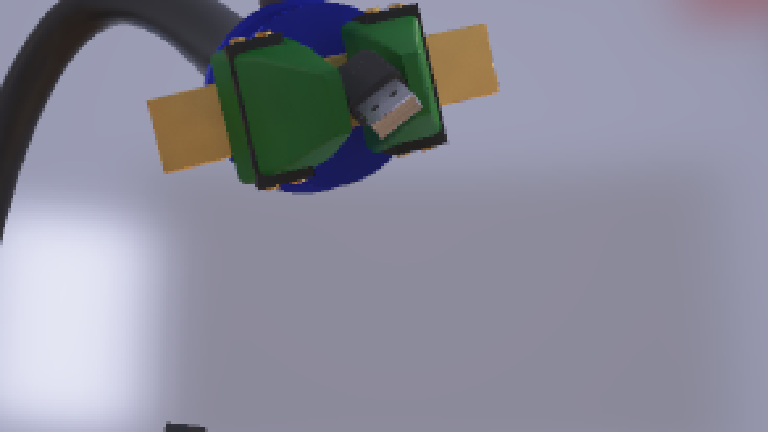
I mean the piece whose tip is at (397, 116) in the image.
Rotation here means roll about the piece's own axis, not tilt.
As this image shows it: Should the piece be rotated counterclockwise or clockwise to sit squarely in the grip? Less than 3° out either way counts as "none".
Clockwise
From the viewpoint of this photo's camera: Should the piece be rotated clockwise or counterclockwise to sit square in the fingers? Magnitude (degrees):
26° clockwise
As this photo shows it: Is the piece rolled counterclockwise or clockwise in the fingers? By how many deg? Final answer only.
26° counterclockwise
